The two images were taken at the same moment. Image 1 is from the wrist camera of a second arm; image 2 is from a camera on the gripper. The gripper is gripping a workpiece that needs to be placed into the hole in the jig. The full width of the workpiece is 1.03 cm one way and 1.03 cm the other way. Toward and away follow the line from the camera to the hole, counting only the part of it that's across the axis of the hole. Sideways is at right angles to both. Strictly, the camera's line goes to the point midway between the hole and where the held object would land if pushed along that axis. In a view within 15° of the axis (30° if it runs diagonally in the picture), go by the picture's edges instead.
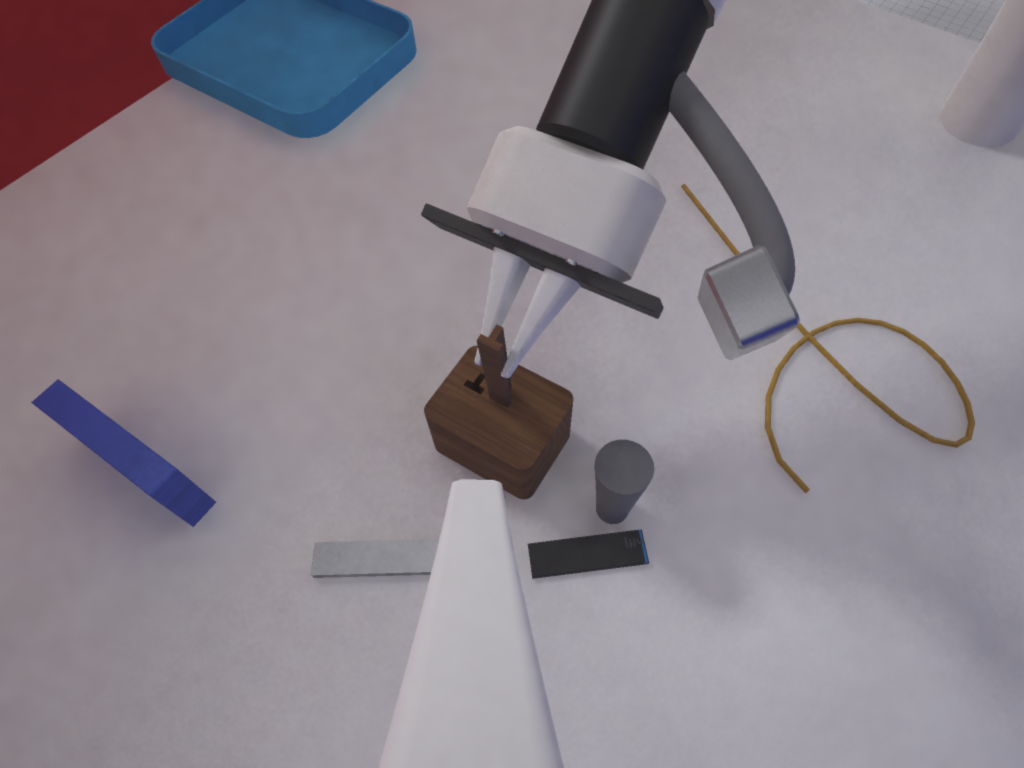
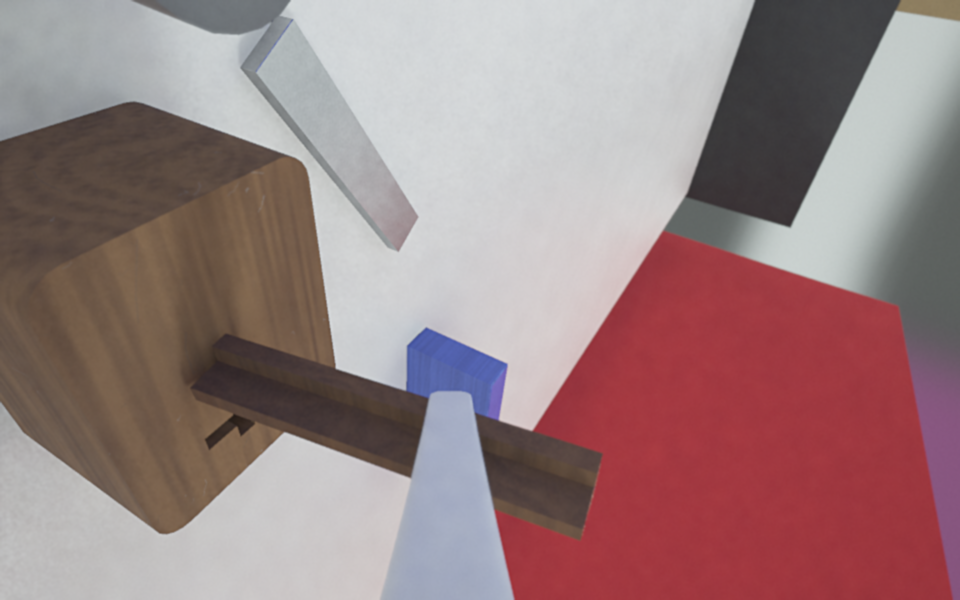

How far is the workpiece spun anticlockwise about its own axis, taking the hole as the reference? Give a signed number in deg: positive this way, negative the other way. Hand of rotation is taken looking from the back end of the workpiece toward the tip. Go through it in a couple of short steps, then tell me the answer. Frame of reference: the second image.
Across its tip, its midline runs from [192, 393] to [233, 353]
Matched to the hole, that would run from [192, 393] to [234, 354]
So it's rolled about 2° anticlockwise
=> 2
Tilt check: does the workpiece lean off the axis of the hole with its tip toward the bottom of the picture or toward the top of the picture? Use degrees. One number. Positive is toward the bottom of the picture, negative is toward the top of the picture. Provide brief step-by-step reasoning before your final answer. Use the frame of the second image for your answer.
Tip at [214, 372]
50 mm back along its center line: [475, 463]
If it were straight, that would be at [454, 509]
The difference has a component of 50.7 px toward the top of the picture
At about 6.97 px/mm, that's 50.7 / 6.97 = 7.3 mm
Its back end leans asin(7.3 / 50) = 8° that way, so its tip points toward the bottom of the picture
=> 8
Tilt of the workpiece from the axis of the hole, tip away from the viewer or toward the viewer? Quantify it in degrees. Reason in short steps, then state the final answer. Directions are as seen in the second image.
If it were straight, the workpiece would be seen about 51° from end-on
It's seen about 52° from end-on
Its back end leans 52 - 51 = 1° away from the viewer, so its tip points toward the viewer
=> toward, 1°
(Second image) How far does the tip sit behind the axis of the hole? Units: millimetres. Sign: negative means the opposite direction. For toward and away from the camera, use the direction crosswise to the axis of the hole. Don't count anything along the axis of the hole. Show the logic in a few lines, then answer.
The second image: tip at [214, 372], hole at [229, 425]
The first image: tip at [504, 394], hole at [477, 382]
Let g be the gap along the axis, d the offset away from the second image's camera, and s the offset downward in the second image
s ≈ -6.5 mm
In the second image it looks -7.6 mm out along the axis: 0.81 g + 0.58 d + 0.02 s = -7.6
In the first image it looks 12.0 mm across the axis (right is positive): -0.96 d + 0.28 s = 12.0
Solving: g = 1.1 mm, d = -14.4 mm
=> -14.4
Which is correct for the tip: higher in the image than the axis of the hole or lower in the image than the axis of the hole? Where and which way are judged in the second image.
higher
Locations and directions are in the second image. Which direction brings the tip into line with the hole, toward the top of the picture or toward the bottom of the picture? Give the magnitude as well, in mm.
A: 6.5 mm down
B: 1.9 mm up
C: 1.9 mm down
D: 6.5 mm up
A
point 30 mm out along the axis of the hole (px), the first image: [472, 349]
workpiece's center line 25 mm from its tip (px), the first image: [500, 375]
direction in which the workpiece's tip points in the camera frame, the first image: [0.05, 0.37, 0.93]
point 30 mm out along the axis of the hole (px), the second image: [350, 498]
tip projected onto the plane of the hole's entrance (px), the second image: [209, 370]
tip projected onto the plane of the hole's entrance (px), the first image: [504, 395]
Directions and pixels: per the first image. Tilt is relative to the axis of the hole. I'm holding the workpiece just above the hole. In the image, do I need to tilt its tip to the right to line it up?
No
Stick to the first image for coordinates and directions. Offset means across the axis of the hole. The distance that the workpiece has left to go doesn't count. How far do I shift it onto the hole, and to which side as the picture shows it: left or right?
12.4 mm to the left
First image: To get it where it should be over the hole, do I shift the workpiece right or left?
left
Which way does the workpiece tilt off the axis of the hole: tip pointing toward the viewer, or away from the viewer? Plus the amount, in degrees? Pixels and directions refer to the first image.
away, 8°
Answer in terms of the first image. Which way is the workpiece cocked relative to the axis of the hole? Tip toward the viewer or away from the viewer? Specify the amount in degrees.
away, 8°
